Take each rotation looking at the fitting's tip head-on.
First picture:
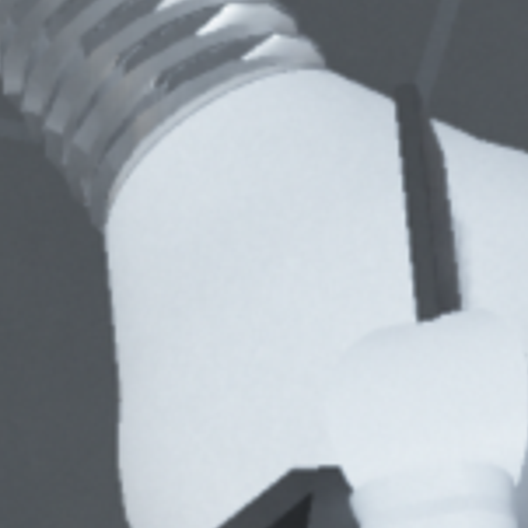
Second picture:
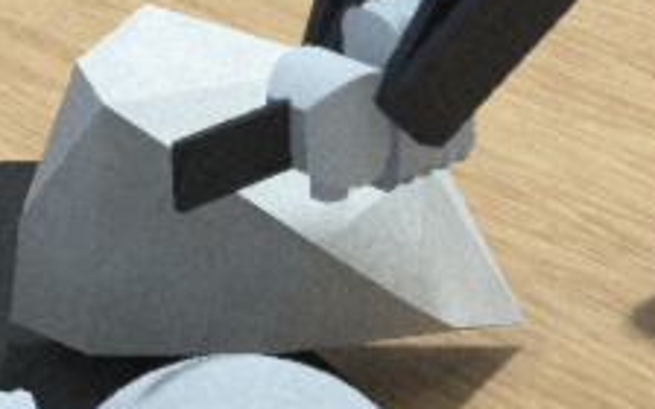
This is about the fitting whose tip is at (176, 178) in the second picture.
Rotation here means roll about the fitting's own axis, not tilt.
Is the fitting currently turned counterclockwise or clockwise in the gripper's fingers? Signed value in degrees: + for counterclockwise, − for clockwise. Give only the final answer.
-12
